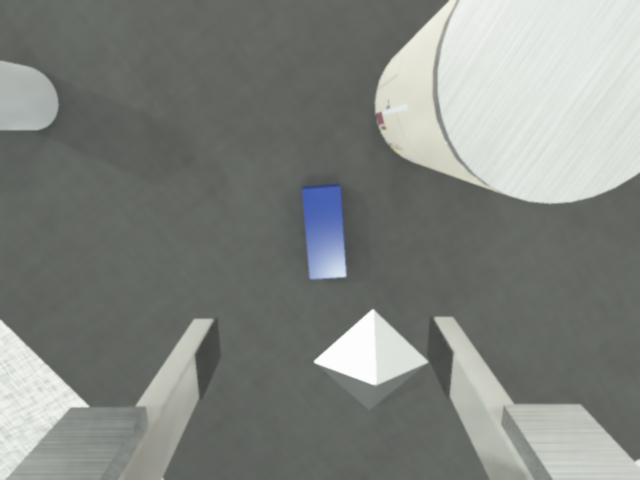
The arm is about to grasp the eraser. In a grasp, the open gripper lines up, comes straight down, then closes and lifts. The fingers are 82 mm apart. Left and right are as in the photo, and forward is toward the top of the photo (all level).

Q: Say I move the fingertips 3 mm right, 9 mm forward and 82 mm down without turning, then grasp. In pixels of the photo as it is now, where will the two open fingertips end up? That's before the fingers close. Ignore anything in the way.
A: (258, 252) and (398, 251)

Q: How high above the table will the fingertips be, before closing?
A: 6 mm

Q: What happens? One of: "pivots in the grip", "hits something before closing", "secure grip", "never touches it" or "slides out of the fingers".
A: secure grip

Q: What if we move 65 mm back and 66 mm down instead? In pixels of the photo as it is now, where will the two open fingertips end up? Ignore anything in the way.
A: (254, 379) and (391, 378)

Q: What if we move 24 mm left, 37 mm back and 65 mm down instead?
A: (210, 338) and (352, 337)

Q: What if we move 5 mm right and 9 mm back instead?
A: (232, 357) and (438, 356)

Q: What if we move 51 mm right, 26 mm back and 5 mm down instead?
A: (347, 386) and (543, 385)

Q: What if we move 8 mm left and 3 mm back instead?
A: (200, 344) and (408, 343)

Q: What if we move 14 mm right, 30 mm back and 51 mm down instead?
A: (272, 338) and (424, 337)

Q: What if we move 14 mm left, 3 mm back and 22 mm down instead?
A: (202, 318) and (384, 317)

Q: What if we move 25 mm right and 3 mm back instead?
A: (283, 344) and (491, 343)
